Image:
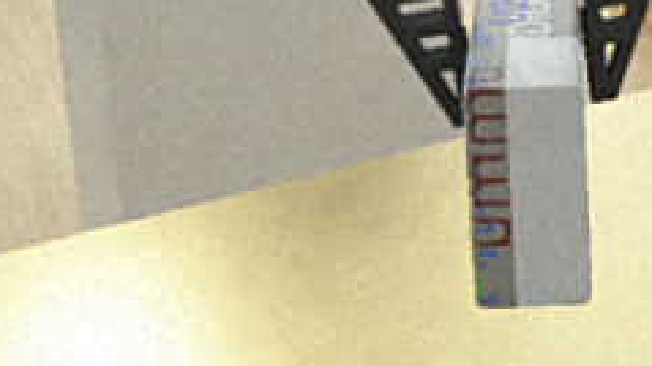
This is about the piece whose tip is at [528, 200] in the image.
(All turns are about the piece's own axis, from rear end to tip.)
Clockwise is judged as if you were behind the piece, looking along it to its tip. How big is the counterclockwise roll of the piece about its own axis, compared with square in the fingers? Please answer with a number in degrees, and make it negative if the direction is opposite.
+5

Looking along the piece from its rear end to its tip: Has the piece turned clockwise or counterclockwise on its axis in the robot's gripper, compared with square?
Counterclockwise

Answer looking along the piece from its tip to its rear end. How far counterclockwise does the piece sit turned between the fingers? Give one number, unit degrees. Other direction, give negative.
-5

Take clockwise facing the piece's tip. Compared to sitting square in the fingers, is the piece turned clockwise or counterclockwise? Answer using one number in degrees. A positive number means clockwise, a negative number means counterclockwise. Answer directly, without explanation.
+5
